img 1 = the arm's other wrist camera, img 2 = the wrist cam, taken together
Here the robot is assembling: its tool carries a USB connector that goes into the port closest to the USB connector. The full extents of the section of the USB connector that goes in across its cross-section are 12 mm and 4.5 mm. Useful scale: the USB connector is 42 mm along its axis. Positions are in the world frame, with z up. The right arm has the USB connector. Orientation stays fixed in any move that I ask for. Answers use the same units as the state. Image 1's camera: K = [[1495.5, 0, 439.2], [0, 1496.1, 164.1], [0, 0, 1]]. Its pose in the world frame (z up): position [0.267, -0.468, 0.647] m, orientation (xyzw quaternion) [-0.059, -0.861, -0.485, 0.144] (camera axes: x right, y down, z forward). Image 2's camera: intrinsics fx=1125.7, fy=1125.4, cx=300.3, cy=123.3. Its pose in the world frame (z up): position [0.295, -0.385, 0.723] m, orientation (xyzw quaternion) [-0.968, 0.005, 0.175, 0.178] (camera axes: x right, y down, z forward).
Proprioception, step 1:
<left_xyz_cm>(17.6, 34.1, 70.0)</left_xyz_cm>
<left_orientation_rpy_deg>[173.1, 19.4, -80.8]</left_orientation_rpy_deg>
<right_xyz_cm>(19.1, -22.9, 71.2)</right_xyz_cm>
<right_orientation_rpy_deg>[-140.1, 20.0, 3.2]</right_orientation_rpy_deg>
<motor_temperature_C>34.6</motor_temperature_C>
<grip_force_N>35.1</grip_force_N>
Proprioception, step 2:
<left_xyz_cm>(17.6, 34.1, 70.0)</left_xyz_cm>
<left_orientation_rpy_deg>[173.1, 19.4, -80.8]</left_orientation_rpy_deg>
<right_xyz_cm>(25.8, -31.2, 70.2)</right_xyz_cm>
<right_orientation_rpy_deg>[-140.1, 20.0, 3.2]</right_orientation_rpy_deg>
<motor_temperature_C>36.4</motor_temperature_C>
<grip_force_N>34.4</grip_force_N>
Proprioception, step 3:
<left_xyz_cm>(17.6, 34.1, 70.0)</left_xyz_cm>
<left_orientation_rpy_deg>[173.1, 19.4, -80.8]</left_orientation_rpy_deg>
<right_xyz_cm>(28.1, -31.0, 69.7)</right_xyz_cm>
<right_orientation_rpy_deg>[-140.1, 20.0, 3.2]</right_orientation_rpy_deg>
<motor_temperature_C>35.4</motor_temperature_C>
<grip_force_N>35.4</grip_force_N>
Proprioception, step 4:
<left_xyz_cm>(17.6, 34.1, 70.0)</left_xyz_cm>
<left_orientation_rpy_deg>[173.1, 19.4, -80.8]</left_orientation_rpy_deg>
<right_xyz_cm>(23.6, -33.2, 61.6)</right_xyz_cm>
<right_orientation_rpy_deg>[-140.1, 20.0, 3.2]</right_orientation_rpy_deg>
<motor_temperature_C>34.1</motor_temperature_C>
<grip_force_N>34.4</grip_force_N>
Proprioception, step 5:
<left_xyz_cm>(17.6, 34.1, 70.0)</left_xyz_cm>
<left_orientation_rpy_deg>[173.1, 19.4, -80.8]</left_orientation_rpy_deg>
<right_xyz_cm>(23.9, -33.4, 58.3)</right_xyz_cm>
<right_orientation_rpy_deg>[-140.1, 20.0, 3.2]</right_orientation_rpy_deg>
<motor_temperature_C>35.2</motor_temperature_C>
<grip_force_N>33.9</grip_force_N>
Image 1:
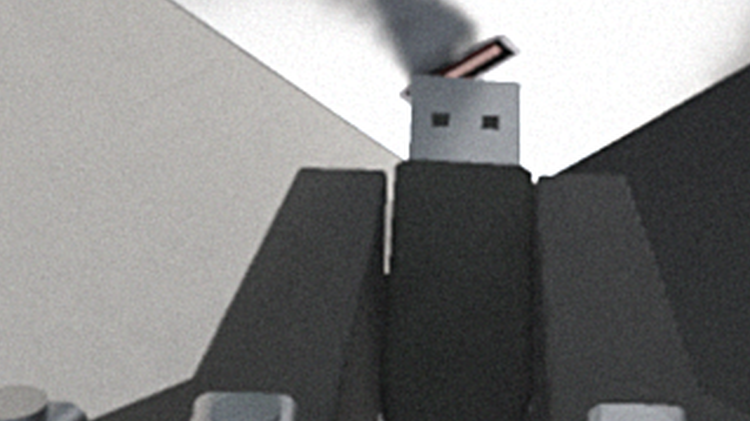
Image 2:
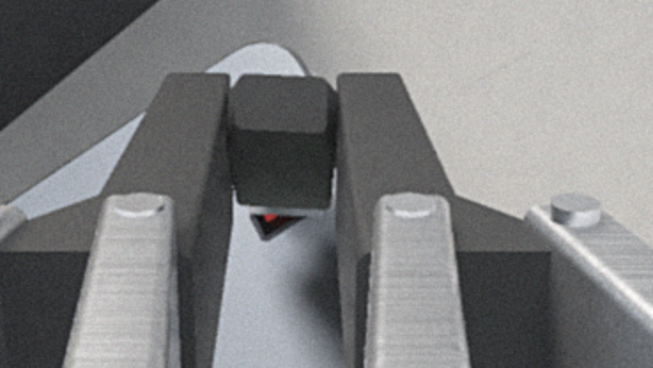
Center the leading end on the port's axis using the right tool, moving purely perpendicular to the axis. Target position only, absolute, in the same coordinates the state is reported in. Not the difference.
(23.9, -33.4, 58.3)
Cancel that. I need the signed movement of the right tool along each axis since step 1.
(4.8, -10.5, -12.9)
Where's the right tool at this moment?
(23.9, -33.4, 58.3)
